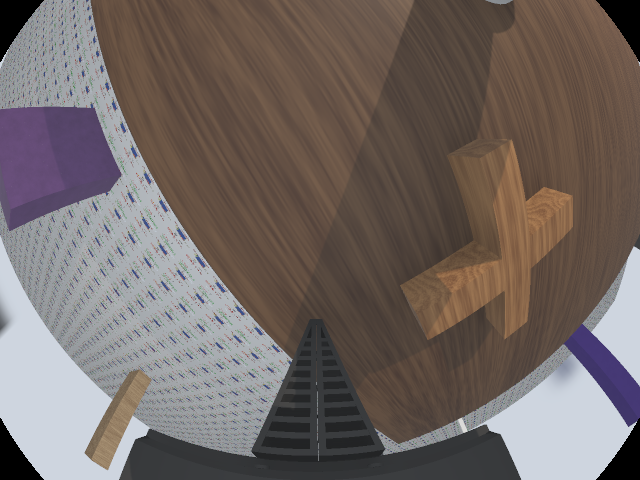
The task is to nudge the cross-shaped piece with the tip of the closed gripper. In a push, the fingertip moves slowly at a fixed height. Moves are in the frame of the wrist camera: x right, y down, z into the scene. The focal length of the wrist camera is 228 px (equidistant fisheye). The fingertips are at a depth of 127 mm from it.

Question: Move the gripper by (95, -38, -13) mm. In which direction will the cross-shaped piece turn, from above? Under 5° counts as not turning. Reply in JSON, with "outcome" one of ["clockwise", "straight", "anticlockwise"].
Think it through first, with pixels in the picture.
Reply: The push goes from (316, 328) to (474, 262).
In the picture, it goes mostly right.
The center of mass is at (503, 254). Projected to the push's height, it's at (497, 250).
The push's line passes through the center of mass.
Pushing right, through the center of mass, slides it with almost no turn.
Answer: {"outcome": "straight"}
